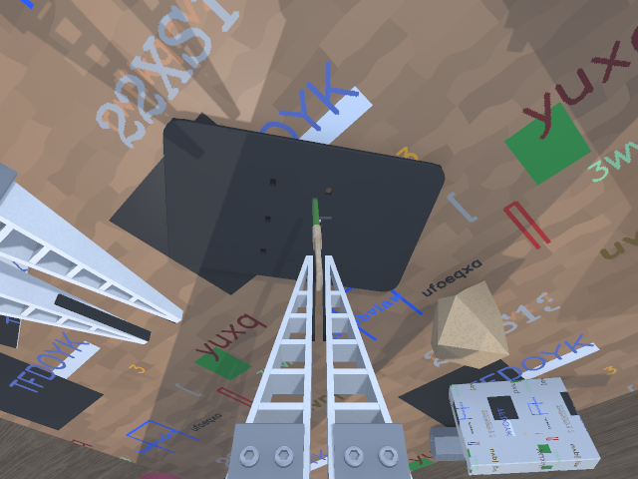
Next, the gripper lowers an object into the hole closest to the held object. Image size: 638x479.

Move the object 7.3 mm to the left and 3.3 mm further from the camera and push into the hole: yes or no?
No. That move goes the wrong way. Tilt the object's tail end 2° to the left and 10° further from the camera, pivoting on its tip. Twist it 11° clockwise, as seen from its tail end. Shift the object 7.3 mm to the right and 3.3 mm further from the camera. Then guide it straight in.
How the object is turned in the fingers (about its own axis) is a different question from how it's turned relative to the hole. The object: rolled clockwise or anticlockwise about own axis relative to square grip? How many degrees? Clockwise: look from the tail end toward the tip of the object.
Hard to tell from this view: somewhere between 13° clockwise and 25° anticlockwise. A closer look or another angle would help.
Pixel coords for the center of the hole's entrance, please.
(328, 191)
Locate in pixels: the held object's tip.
(314, 200)
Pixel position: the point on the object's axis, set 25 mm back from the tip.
(316, 223)
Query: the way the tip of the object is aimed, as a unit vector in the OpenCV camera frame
[-0.03, -0.49, 0.87]
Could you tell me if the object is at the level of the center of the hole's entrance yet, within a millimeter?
no
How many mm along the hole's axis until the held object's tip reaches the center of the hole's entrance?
13.5 mm
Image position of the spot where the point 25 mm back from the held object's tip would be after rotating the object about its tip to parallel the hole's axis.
(314, 232)
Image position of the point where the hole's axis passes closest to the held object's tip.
(329, 206)
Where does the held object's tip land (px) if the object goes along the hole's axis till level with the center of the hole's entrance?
(314, 186)
